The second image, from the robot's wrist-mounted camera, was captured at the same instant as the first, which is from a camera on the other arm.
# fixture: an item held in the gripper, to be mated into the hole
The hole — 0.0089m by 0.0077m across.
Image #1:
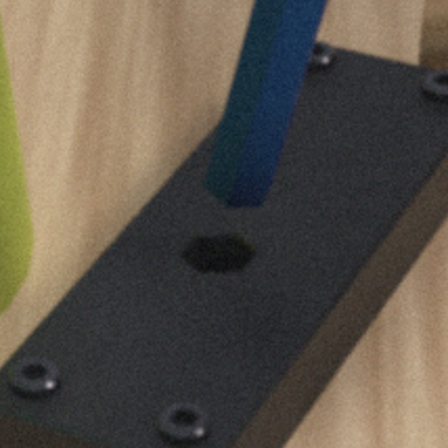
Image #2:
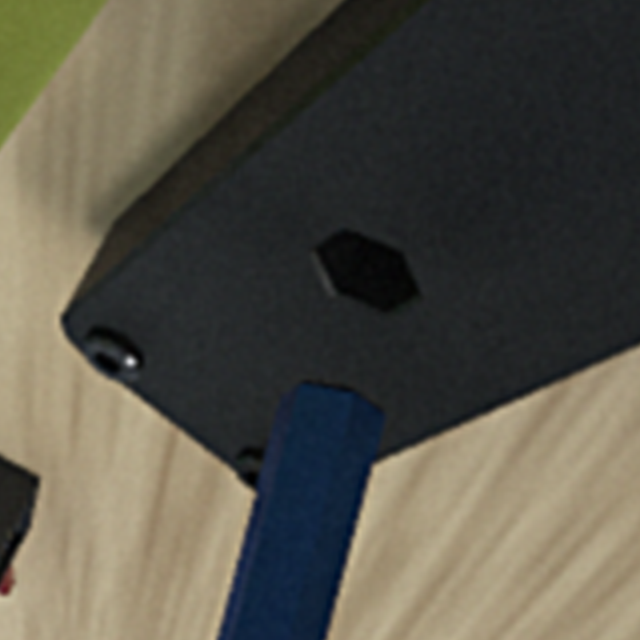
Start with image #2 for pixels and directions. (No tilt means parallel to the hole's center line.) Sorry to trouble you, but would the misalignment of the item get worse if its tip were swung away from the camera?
No

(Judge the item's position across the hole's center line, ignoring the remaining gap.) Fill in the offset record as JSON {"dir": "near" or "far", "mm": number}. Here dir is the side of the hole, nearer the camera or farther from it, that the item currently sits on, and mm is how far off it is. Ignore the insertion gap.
{"dir": "far", "mm": 0.8}

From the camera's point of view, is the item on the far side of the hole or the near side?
The far side

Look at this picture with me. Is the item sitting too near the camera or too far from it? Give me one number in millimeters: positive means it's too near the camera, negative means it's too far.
-0.8 mm

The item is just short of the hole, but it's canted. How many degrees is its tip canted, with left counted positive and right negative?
+12°

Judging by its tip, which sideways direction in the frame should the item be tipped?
Right

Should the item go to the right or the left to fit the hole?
It should go to the left.

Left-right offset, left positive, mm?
-2.2 mm

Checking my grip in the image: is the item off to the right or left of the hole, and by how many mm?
Right, 2.2 mm

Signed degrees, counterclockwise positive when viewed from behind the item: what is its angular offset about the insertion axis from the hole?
+9

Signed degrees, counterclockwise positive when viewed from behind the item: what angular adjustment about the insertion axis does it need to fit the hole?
-9

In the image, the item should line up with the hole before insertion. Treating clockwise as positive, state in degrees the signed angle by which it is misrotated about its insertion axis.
-9°
